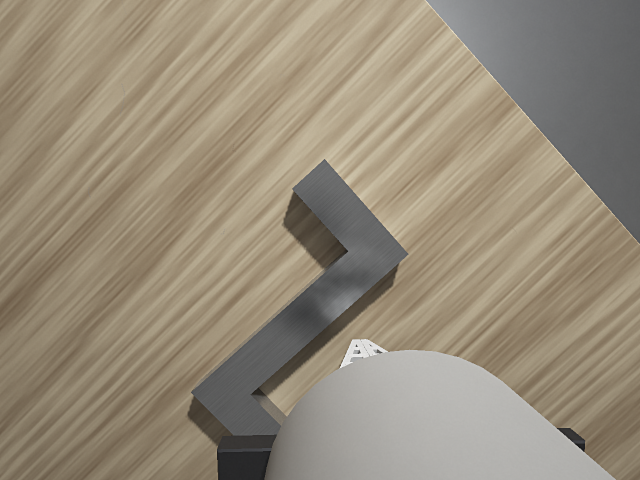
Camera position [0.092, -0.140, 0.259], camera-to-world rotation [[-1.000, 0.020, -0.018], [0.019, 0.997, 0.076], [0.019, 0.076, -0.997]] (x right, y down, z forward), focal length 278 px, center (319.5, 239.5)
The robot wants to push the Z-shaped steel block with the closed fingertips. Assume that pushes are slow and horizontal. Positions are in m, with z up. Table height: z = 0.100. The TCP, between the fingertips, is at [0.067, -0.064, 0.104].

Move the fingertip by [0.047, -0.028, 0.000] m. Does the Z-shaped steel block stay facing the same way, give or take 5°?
No
